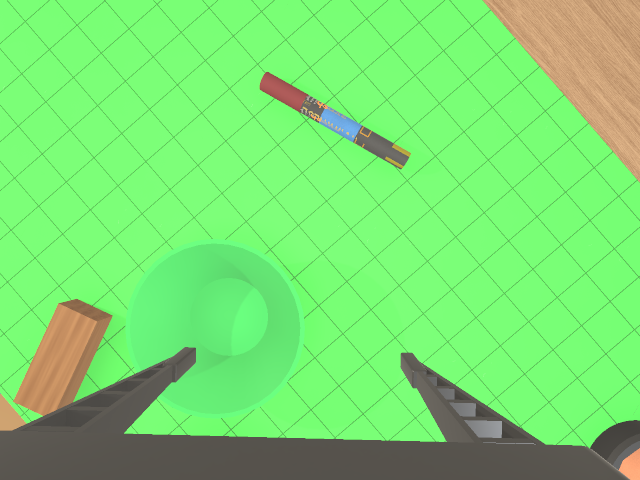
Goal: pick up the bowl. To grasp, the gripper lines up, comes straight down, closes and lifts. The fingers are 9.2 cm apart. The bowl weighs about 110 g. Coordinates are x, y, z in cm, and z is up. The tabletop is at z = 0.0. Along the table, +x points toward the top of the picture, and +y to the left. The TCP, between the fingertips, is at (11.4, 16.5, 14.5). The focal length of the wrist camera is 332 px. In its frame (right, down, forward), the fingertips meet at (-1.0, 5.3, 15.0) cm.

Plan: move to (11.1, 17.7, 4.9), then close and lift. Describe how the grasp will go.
The fingers miss it, and close on air.

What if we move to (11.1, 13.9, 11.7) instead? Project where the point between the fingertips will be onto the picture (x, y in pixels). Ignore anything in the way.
(349, 345)

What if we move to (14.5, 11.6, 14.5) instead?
(407, 288)

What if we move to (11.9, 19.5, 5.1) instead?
(266, 305)

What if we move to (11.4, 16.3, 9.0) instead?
(306, 325)

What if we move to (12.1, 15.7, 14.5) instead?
(316, 342)

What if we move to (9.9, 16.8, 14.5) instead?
(291, 392)

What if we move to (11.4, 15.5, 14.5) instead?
(319, 357)

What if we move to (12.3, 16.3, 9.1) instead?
(307, 311)
